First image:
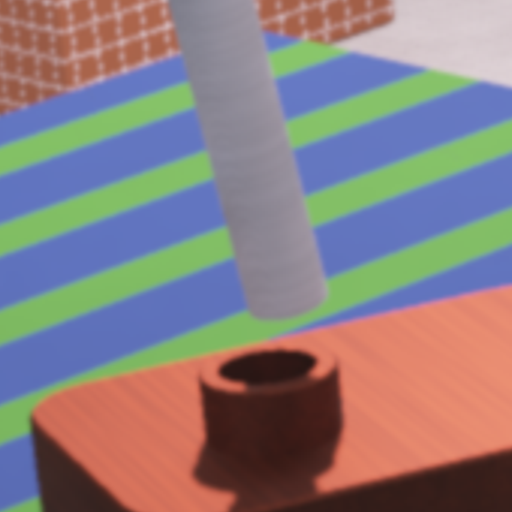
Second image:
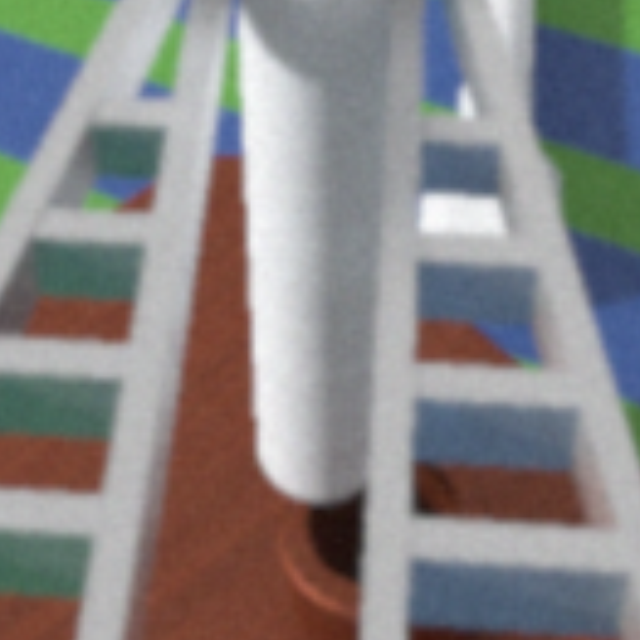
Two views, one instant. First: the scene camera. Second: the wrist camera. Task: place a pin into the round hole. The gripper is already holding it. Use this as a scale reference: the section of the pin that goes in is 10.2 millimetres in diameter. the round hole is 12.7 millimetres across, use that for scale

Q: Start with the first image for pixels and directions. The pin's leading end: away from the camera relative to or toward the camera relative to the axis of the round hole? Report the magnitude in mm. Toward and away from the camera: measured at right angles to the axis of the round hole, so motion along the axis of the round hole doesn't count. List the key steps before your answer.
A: The first image: tip at (288, 302), round hole at (267, 366)
The second image: tip at (321, 442), round hole at (382, 515)
Let g be the gap along the axis, d the offset away from the first image's camera, and s the offset to the right in the first image
s ≈ 3.4 mm
In the first image it looks 7.7 mm out along the axis: 0.94 g + 0.34 d = 7.7
In the second image it looks -3.8 mm across the axis (right is positive): -0.98 d - 0.21 s = -3.8
Solving: g = 7.1 mm, d = 3.1 mm
Answer: 3.1 mm away
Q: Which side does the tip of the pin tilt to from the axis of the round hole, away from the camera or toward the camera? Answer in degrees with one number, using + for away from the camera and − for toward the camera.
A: 5
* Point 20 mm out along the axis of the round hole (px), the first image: (251, 214)
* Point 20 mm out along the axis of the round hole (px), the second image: (352, 354)
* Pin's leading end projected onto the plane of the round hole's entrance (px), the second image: (332, 496)
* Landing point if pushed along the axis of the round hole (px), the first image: (294, 354)
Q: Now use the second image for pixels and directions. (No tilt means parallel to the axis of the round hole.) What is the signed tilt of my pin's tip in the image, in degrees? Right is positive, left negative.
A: -6°
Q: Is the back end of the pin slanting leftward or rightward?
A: It slants rightward.
